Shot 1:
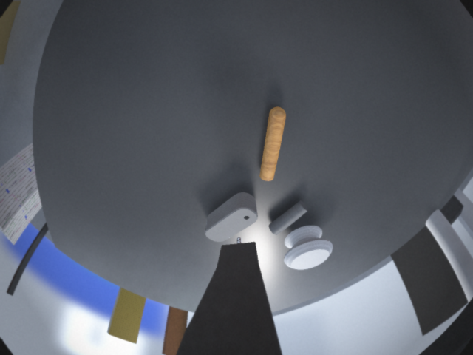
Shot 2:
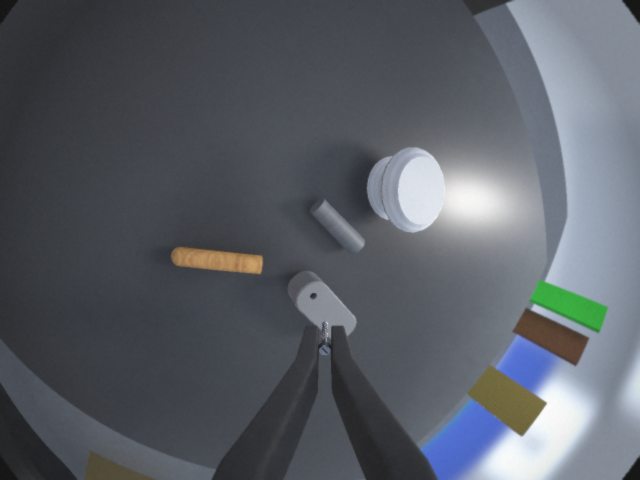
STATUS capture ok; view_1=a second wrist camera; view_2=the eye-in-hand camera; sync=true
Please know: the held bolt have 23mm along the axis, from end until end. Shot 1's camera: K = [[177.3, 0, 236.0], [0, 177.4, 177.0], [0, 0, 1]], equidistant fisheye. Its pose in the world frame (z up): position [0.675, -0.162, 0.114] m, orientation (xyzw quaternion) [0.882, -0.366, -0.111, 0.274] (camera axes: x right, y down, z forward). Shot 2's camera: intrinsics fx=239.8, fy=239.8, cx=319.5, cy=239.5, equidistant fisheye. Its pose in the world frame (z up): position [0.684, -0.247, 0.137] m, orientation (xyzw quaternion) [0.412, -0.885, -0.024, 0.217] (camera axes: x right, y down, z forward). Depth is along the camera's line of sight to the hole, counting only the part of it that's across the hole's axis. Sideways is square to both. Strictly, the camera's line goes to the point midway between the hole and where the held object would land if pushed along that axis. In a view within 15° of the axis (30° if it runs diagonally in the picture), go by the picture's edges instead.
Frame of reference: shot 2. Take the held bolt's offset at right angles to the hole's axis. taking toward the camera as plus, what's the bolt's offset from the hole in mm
-4.4 mm
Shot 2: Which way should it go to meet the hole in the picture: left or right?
Right
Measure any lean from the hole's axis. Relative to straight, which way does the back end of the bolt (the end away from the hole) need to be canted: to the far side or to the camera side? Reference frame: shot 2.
Far side
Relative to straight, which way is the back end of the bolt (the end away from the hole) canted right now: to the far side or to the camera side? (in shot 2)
Camera side
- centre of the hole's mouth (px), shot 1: (246, 217)
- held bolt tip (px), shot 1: (239, 238)
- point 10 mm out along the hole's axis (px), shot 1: (247, 227)
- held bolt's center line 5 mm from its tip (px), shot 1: (239, 242)
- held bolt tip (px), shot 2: (324, 323)
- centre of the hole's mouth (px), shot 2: (313, 296)
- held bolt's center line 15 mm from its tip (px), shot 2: (324, 340)
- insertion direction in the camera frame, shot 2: [-0.37, -0.22, 0.90]
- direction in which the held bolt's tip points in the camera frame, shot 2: [0.02, -0.21, 0.98]
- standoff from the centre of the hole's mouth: 21.1 mm
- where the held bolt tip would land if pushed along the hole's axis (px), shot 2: (311, 305)
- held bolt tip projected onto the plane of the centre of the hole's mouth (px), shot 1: (238, 217)
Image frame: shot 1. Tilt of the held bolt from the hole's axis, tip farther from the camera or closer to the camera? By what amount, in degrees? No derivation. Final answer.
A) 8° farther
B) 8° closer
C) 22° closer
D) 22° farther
D
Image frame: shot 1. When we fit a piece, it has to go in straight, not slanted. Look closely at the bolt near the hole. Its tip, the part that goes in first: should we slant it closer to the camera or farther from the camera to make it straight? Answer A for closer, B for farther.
A
